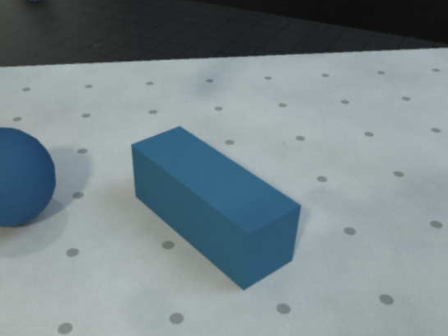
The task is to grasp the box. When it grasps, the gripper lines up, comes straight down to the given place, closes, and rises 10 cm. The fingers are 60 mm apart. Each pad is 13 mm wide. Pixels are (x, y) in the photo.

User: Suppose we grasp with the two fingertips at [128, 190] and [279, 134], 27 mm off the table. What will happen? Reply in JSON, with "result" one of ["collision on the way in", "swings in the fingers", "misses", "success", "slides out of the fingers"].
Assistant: {"result": "misses"}
